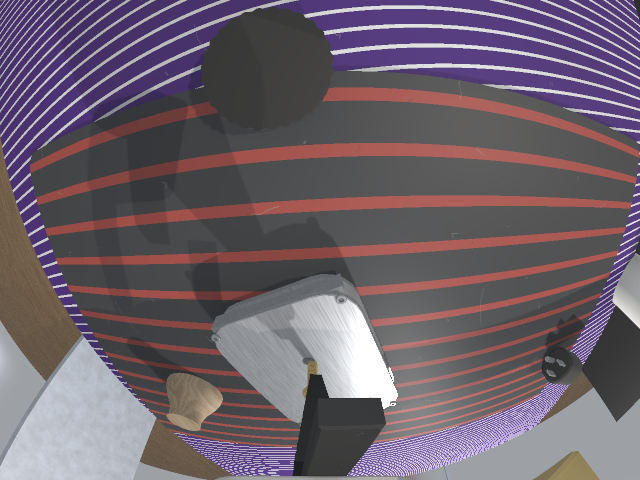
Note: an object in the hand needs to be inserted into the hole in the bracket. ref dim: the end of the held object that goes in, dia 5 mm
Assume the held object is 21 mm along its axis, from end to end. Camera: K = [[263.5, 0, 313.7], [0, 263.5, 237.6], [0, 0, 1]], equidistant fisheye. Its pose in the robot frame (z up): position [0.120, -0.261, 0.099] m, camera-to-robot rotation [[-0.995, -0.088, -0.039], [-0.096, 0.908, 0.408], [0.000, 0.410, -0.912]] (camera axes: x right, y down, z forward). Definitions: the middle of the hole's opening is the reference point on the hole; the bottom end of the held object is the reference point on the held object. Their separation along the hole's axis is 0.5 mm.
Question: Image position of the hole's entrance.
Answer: (308, 361)

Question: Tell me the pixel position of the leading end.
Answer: (312, 364)

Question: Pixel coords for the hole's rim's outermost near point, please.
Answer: (308, 357)

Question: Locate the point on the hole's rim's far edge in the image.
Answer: (308, 364)

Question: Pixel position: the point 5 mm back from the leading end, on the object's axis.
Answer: (312, 371)

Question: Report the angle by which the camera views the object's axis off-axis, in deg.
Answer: 43°

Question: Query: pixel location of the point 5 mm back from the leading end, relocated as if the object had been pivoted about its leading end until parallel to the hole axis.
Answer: (312, 372)

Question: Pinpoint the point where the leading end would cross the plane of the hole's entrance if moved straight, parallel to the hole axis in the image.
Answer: (312, 363)

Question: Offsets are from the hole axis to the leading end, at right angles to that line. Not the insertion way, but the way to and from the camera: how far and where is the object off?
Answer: 1.9 mm too far from the camera

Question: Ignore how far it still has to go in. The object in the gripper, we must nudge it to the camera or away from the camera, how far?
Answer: To the camera, 1.9 mm.

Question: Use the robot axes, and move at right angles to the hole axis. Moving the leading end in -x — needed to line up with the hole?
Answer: no

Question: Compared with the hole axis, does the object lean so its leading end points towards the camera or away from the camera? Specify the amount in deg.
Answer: away, 9°

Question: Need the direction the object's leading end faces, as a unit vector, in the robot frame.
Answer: [0.00, 0.16, -0.99]

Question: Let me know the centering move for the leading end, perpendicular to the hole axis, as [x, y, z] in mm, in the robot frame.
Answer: [2.2, -1.7, 0.0]

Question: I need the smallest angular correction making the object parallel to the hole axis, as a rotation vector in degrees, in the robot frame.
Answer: [-9, 0, 0]

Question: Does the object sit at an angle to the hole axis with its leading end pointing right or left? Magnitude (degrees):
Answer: left, 1°
